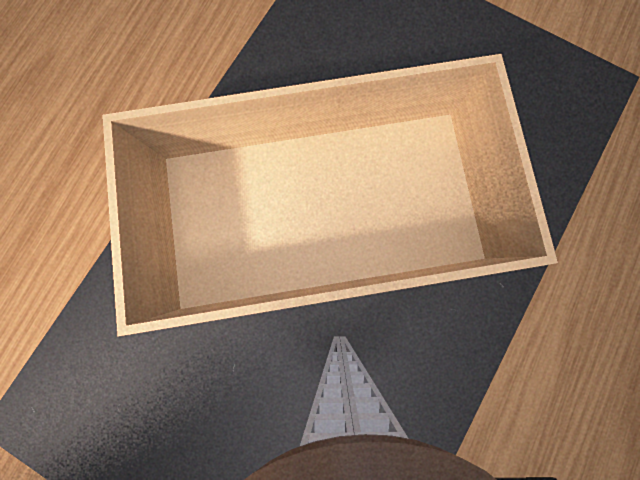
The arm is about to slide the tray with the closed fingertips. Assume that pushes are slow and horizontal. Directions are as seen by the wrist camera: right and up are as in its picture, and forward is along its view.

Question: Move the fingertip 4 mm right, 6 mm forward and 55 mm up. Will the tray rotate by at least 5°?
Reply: Yes
